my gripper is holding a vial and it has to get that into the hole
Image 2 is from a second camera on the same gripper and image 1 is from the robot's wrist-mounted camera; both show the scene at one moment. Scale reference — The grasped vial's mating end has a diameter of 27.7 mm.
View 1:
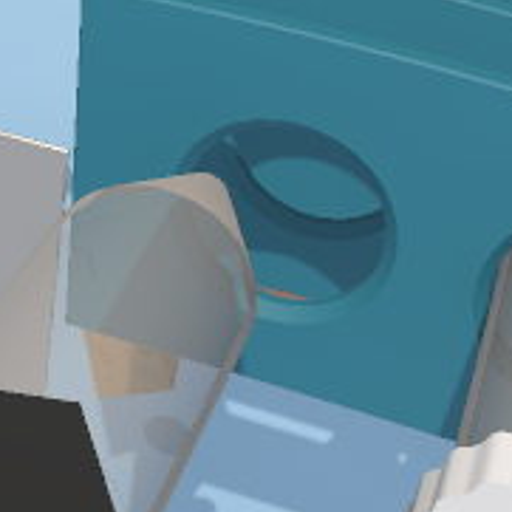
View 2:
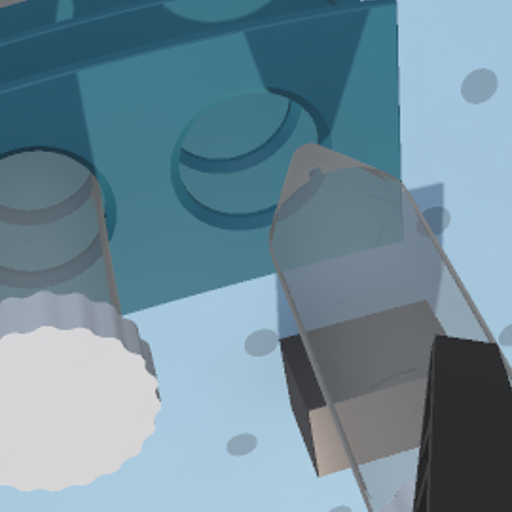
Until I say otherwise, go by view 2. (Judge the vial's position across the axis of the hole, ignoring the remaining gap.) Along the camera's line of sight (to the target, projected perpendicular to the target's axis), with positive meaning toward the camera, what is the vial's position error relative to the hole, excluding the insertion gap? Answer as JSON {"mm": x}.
{"mm": -5}
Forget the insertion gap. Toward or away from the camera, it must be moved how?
Toward the camera
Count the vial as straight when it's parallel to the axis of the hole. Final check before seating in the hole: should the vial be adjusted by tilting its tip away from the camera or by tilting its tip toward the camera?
It should be adjusted by tilting its tip 2° away from the camera.
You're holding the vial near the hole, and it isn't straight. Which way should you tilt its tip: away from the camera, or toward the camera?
away
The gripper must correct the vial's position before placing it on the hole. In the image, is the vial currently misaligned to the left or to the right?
To the right
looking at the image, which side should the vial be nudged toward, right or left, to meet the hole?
left
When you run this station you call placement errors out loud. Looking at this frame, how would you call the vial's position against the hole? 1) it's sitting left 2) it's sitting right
2
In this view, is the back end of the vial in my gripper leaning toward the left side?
Yes
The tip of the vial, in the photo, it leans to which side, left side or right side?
right
